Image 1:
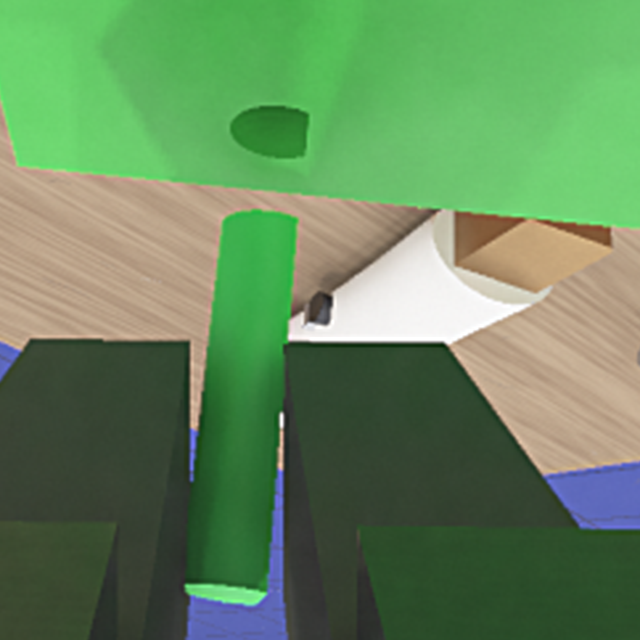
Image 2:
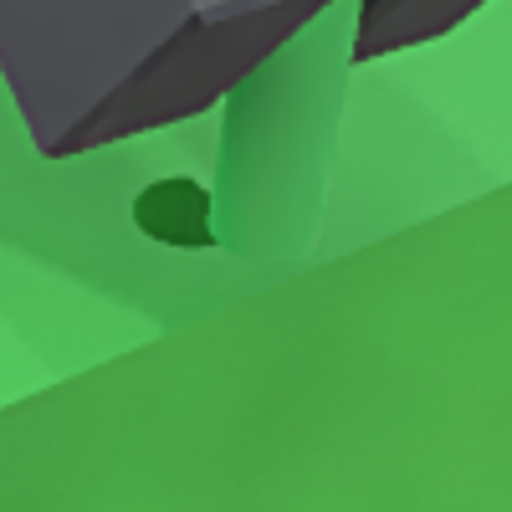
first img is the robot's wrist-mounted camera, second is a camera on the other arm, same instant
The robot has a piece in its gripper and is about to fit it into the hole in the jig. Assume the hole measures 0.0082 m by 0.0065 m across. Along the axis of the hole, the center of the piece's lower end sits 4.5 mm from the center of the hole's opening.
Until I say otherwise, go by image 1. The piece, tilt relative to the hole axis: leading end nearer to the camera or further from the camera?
Nearer
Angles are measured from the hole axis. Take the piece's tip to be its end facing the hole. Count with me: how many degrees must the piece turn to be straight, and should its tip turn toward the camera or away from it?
4 degrees, away from the camera.
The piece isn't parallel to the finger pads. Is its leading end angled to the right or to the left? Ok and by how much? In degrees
6° right
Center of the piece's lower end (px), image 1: (266, 228)
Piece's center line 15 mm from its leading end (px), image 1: (250, 399)
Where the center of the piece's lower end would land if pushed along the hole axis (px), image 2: (261, 276)
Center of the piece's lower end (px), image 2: (266, 224)
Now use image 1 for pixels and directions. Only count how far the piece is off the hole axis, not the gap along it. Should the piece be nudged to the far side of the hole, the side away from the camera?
No
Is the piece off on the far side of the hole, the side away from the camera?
Yes
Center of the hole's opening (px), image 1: (278, 132)
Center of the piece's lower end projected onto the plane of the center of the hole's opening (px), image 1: (271, 184)
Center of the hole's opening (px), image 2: (190, 211)
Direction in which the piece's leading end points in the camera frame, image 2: [-0.01, 0.65, 0.76]
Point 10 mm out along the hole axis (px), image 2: (197, 94)
